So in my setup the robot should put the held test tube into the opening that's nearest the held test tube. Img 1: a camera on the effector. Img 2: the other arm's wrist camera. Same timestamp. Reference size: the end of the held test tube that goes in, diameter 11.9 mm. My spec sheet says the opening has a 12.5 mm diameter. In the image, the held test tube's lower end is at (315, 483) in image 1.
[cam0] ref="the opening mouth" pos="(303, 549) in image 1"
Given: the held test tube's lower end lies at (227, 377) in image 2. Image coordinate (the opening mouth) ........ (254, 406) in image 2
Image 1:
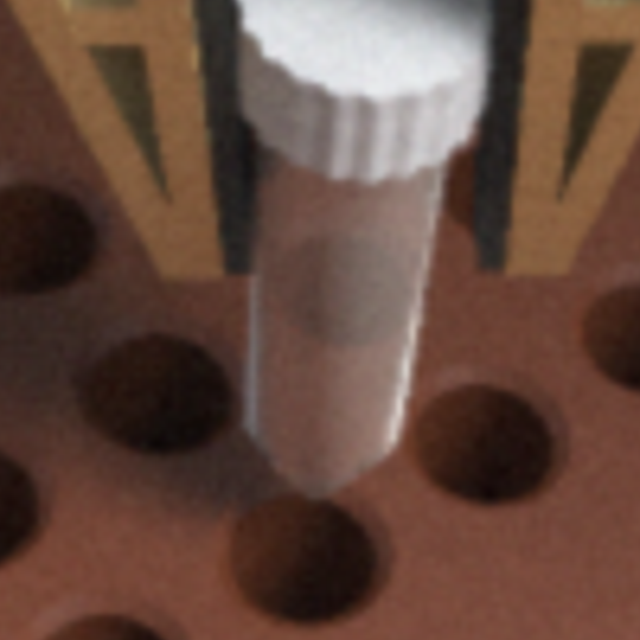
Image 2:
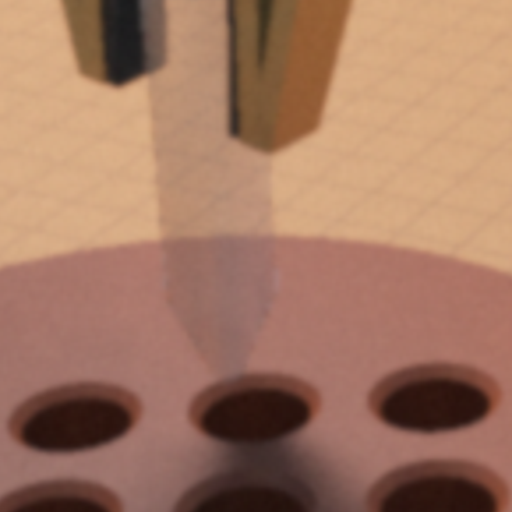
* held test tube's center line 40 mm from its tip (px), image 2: (204, 32)
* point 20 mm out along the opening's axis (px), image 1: (325, 412)
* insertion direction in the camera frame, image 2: [0.05, 0.86, 0.51]
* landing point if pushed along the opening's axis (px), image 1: (309, 517)

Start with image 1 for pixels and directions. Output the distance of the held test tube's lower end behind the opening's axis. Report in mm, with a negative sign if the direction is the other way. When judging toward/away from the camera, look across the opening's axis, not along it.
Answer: 3.2
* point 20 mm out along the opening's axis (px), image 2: (236, 247)

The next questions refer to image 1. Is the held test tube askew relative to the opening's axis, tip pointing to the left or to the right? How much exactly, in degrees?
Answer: right, 2°

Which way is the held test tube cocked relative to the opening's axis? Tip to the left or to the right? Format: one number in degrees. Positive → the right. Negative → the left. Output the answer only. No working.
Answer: 2

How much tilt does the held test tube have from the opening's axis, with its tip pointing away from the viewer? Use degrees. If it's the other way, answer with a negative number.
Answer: 2

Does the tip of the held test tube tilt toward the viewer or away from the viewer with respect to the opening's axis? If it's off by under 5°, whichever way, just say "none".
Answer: none
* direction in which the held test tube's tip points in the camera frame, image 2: [0.01, 0.86, 0.51]
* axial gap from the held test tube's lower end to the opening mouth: 5.3 mm
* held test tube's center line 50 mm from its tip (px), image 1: (363, 41)
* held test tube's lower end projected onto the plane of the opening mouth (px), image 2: (232, 418)
